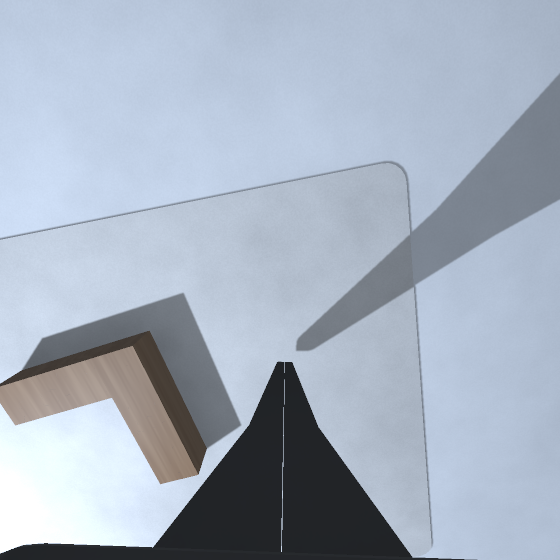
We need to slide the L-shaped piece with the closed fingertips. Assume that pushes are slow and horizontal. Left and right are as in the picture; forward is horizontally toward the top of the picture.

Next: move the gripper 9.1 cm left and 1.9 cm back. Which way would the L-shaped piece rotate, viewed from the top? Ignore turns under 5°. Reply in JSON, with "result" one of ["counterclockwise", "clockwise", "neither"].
{"result": "neither"}
